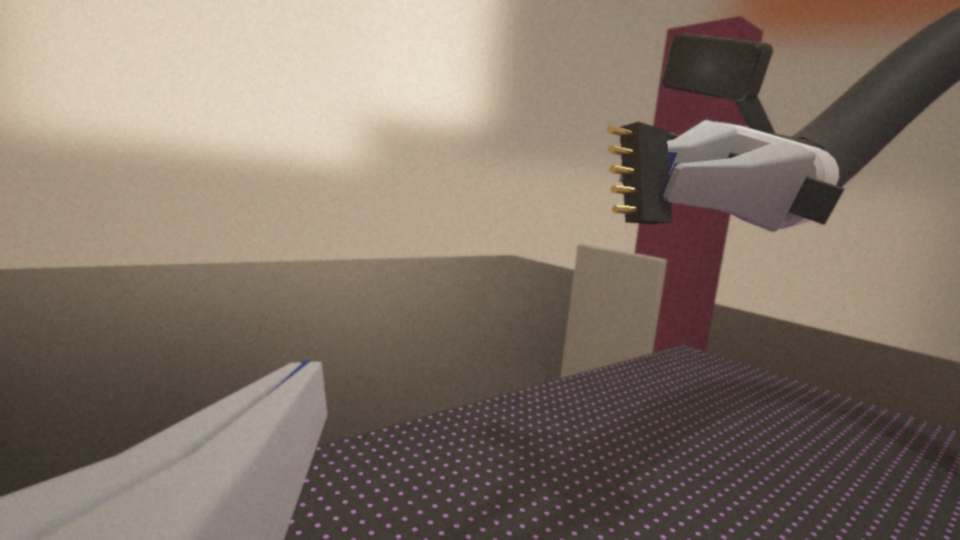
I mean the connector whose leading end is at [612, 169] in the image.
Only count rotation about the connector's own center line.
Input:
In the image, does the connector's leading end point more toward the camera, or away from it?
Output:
toward
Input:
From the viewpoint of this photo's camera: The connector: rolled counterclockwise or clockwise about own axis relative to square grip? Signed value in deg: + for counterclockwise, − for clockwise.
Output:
29.5
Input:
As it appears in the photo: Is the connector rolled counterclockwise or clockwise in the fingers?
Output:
counterclockwise
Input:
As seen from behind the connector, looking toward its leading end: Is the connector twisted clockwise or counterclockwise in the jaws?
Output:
clockwise
